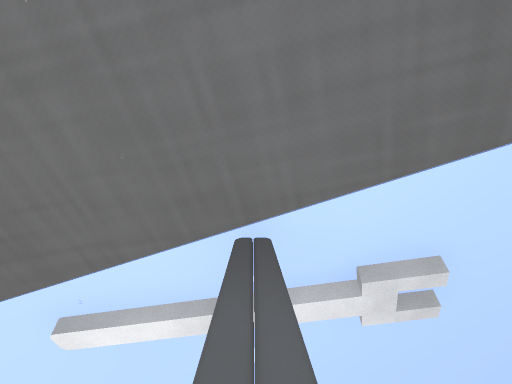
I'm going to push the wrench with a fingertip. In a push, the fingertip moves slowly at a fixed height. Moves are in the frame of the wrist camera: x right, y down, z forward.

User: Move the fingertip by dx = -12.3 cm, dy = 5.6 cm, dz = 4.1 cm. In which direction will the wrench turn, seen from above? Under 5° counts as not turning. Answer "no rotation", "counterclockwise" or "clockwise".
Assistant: no rotation
